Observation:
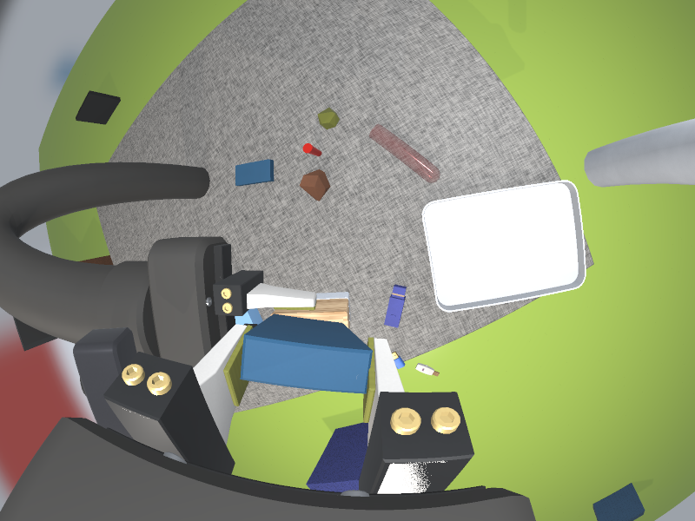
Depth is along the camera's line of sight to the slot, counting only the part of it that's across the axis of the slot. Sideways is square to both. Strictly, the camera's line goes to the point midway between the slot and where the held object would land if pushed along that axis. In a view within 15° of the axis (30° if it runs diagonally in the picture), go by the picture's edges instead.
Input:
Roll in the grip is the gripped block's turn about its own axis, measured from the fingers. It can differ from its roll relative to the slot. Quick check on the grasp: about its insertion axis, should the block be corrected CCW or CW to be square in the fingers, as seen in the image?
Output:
CCW
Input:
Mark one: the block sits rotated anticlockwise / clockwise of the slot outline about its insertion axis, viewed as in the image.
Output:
clockwise
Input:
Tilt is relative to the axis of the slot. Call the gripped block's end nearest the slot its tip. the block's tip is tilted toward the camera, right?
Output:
no
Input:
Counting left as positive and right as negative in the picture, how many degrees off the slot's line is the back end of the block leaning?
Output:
-3°
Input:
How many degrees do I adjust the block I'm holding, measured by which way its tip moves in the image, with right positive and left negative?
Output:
3°
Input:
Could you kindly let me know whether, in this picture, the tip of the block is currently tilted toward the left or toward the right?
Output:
The tip is tilted toward the left.
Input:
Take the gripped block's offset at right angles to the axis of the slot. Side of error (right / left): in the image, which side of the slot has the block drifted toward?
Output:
Left
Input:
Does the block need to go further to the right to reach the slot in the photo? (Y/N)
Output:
Y
